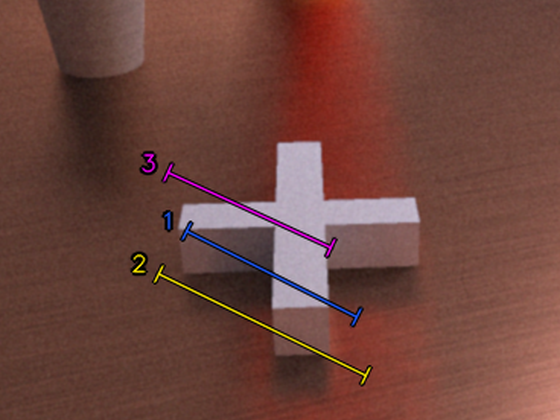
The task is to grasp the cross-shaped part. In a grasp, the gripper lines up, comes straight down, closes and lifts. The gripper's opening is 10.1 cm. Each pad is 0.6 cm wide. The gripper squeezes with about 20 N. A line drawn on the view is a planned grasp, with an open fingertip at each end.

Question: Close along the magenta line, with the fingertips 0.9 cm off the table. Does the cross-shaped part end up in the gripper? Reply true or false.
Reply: false
